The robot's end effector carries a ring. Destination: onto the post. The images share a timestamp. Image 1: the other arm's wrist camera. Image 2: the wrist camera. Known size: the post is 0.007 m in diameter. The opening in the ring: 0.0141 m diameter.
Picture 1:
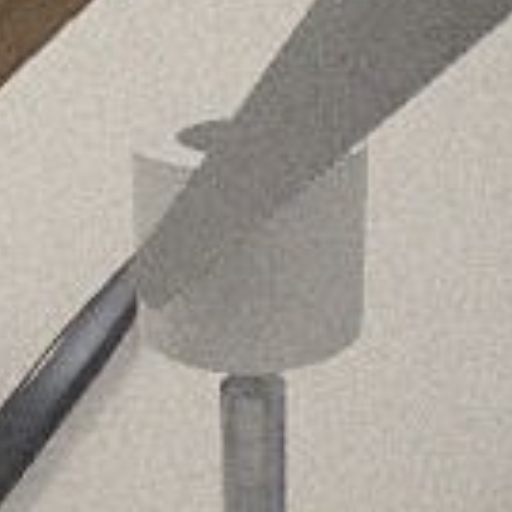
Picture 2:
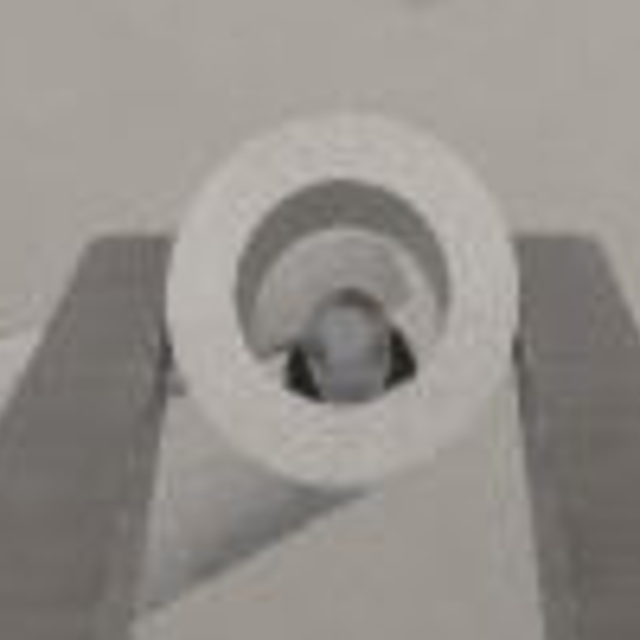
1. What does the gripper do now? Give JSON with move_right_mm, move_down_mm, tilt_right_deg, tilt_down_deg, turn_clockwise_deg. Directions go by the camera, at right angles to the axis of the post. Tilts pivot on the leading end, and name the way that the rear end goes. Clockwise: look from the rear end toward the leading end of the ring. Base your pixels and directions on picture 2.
{"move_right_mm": 0.1, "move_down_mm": 0.1, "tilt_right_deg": 0, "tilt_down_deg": 0, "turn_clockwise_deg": 0}
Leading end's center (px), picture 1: (251, 321)
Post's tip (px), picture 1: (253, 371)
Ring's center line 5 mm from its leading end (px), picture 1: (251, 277)
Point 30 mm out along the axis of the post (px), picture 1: (250, 94)
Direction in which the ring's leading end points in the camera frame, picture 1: [0.00, 0.94, 0.33]
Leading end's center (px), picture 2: (345, 323)
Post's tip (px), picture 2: (347, 333)
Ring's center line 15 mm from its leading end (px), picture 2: (343, 299)
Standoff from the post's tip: 6 mm
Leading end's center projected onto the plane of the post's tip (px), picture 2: (346, 332)
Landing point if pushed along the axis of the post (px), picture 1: (252, 371)
